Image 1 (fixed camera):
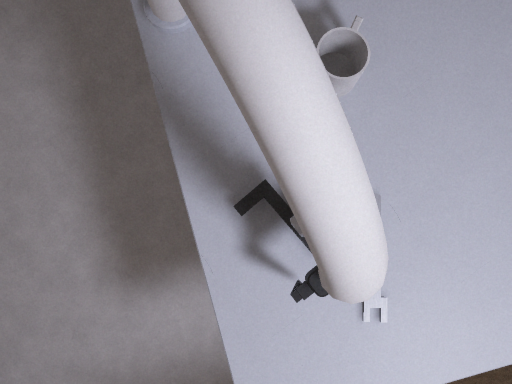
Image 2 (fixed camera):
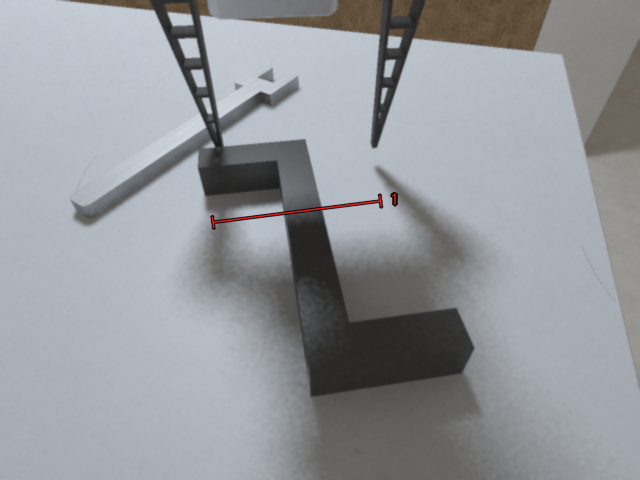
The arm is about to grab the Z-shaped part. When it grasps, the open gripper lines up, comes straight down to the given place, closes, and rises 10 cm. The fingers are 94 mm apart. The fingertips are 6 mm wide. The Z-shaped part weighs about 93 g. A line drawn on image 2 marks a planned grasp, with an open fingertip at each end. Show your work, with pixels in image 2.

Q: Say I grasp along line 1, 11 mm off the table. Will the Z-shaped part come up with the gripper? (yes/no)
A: Open fingertips: [213, 222] and [380, 201]
Way in: clear.
The fingers overlap it by 11 mm from their tips.
Width at the pads: 18 mm
Once gripped, the pads press on it head-on.
Weight: about 93 g
Center of mass: [307, 241], 23 mm horizontally from the middle of where it's gripped
The pads can hold that.
Answer: yes
